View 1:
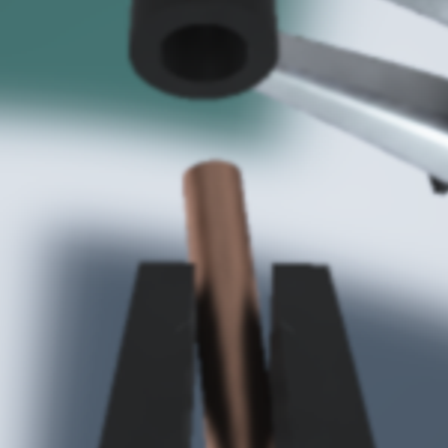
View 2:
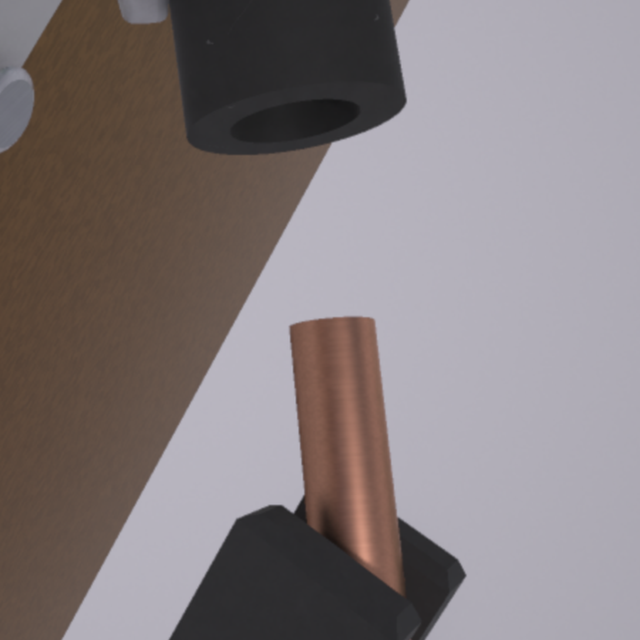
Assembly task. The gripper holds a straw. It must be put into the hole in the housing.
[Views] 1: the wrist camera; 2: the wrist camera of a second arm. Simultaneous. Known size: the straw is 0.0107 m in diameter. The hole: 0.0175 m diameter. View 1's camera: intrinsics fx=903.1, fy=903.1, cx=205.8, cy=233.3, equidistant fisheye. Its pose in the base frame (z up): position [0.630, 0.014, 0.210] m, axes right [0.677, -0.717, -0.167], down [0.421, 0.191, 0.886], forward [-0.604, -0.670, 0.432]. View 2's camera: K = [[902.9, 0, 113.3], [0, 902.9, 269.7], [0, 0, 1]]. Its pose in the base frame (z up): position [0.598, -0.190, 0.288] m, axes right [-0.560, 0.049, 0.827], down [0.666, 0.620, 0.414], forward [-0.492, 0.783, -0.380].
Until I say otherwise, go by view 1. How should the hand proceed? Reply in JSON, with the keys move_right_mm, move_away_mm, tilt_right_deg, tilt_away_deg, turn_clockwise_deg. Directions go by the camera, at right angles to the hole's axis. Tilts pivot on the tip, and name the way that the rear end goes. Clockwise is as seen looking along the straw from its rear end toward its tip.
{"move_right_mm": -1.3, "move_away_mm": -1.4, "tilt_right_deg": -5, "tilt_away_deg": 1, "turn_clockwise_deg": 0}
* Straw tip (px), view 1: (211, 177)
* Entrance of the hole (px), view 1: (203, 53)
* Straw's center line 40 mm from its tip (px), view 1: (235, 392)
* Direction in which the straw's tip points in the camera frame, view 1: [-0.09, -0.86, 0.51]
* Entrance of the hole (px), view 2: (294, 122)
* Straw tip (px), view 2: (331, 323)
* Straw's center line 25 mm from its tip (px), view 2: (352, 527)
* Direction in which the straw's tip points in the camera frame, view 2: [-0.05, -0.98, 0.21]
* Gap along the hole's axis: 27.5 mm
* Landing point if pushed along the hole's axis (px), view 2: (300, 117)
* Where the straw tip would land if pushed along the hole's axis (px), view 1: (210, 58)

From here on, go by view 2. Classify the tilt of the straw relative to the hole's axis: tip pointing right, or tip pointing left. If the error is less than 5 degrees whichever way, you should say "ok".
ok

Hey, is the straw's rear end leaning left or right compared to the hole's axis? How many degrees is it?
Left, 3 degrees
